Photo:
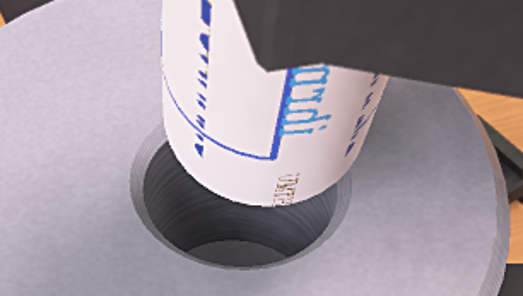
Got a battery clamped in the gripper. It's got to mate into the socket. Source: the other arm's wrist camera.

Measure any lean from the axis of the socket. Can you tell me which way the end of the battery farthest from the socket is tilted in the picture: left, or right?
Right
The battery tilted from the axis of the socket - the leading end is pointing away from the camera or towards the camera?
away
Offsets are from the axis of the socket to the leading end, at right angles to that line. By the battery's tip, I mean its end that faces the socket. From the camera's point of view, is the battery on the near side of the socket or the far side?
The far side.
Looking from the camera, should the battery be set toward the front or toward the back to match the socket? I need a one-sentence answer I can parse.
It should be set toward the front.
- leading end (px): (265, 112)
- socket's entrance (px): (240, 179)
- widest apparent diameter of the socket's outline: 196 px
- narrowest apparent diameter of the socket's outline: 150 px
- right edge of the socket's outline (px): (339, 185)
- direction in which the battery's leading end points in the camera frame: [-0.02, 0.28, 0.96]
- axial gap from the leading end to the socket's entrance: 10 mm
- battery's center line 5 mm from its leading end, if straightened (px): (267, 76)
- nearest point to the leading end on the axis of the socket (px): (244, 116)
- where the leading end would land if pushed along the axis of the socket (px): (260, 175)
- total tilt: 17 degrees
